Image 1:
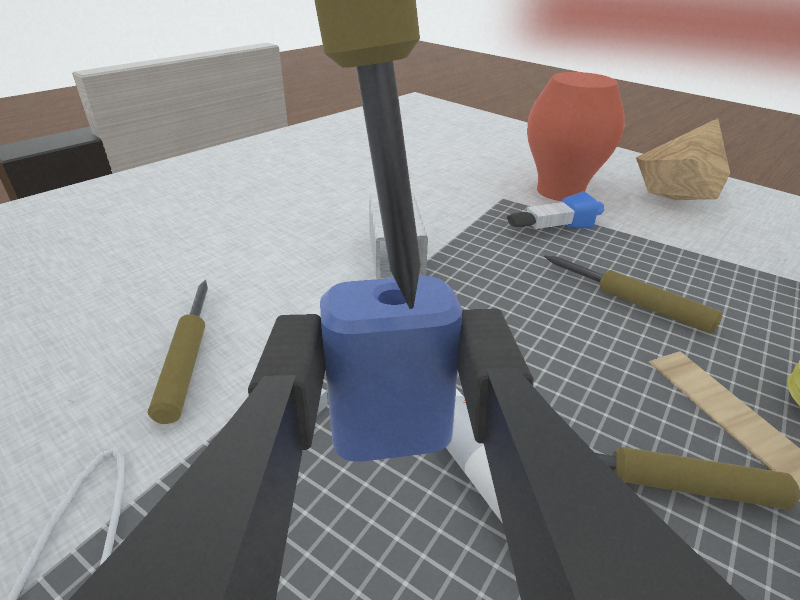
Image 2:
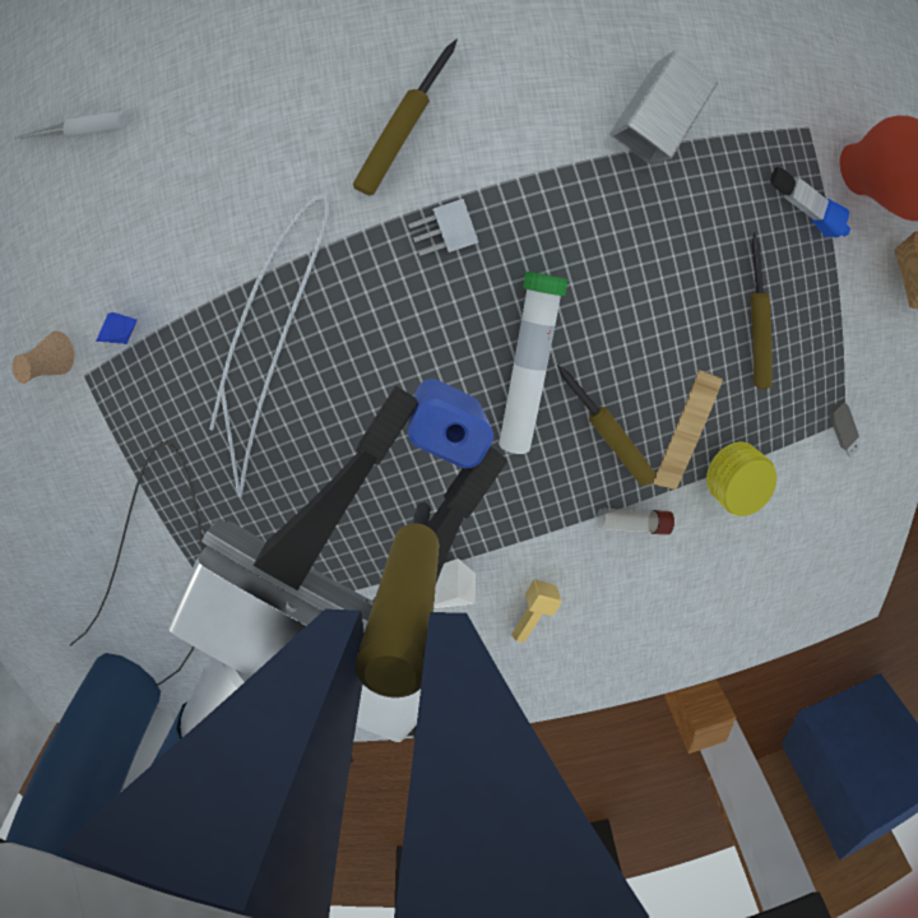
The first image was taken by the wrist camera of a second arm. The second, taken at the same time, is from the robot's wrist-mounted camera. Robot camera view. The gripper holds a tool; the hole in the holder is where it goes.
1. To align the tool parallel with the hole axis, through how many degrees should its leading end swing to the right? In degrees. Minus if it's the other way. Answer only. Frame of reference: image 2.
-3
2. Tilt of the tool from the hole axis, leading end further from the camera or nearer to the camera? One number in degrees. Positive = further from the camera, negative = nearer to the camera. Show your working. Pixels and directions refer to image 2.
Leading end at (424, 502)
50 mm back along its center line: (413, 558)
If it were straight, that would be at (427, 581)
The difference has a component of 23.4 px nearer to the camera
At about 3.1 px/mm, that's 23.4 / 3.1 = 7.5 mm
Its back end leans asin(7.5 / 50) = 9° that way, so its leading end points further from the camera
Final answer: 9
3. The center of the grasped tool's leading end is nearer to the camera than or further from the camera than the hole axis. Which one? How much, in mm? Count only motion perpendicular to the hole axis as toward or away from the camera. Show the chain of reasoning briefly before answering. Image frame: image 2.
Image 2: leading end at (424, 502), hole at (455, 434)
Image 1: leading end at (411, 307), hole at (394, 293)
Let g be the gap along the axis, d the offset away from image 2's camera, and s the offset to the right in image 2
s ≈ -14.0 mm
In image 2 it looks 21.4 mm out along the axis: 0.31 g + 0.94 d + 0.12 s = 21.4
In image 1 it looks -2.5 mm out along the axis: 0.86 g - 0.39 d + 0.34 s = -2.5
Solving: g = 12.0 mm, d = 20.6 mm
Final answer: 20.6 mm further
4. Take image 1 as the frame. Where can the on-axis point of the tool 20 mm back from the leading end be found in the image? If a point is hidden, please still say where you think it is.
(394, 193)
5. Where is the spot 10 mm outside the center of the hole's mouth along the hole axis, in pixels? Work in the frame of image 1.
(394, 252)
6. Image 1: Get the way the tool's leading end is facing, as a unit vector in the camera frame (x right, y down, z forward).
[0.14, 0.88, 0.46]
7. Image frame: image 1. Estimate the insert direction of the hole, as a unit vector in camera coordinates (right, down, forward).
[0.00, 0.85, 0.53]
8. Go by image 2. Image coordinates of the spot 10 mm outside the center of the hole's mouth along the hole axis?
(457, 443)
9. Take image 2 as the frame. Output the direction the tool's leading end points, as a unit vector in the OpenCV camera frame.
[-0.01, -0.21, 0.98]
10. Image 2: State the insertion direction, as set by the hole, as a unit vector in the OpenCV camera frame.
[-0.08, -0.35, 0.93]
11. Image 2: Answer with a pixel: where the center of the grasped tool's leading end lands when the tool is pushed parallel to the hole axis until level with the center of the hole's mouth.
(424, 489)
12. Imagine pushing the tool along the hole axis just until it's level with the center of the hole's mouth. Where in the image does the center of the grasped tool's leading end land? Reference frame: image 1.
(410, 362)
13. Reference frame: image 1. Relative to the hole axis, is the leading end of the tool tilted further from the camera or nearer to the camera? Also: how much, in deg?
4° nearer
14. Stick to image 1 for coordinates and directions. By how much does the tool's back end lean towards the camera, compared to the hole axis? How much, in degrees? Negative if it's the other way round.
-4
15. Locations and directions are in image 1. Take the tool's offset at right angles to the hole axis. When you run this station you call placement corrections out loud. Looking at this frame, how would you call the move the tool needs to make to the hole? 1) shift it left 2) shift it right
1
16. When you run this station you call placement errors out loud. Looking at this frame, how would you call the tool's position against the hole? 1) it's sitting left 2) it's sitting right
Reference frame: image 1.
2
